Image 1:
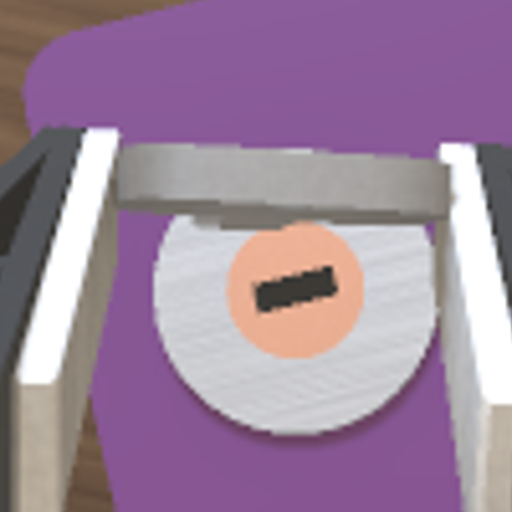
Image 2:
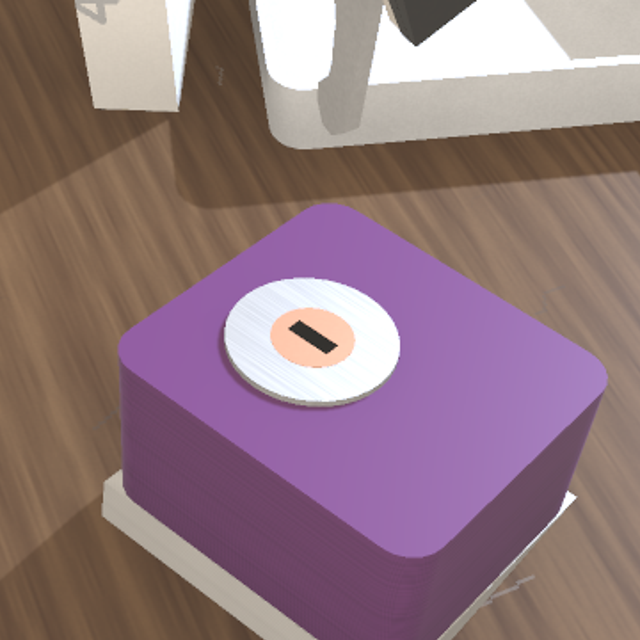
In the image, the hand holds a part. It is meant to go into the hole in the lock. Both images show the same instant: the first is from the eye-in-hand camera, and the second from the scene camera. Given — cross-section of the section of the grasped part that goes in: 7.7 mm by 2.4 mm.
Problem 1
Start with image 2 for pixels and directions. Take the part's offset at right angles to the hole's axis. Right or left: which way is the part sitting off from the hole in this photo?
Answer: left

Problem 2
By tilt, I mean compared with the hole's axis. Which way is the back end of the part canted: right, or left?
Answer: It's canted right.

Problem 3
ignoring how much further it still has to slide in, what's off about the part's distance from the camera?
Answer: it's too far

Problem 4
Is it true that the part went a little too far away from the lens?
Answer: Yes

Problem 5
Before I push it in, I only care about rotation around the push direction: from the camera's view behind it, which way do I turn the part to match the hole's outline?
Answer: Counterclockwise

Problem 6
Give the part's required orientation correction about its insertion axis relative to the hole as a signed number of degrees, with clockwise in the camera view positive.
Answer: -16°

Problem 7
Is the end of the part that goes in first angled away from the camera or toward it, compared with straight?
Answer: away

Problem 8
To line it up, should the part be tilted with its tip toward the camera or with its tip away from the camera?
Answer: Tilt it 11° with its tip toward the camera.

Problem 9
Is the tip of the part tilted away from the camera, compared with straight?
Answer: Yes
